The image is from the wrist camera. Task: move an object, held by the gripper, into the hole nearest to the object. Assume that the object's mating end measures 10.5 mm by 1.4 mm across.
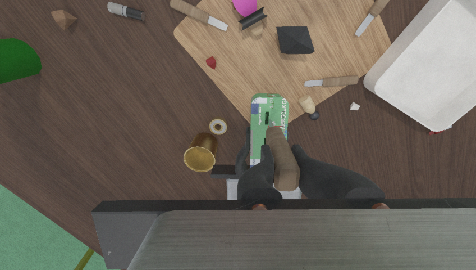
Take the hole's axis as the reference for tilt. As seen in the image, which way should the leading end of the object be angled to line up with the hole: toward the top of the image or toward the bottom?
bottom
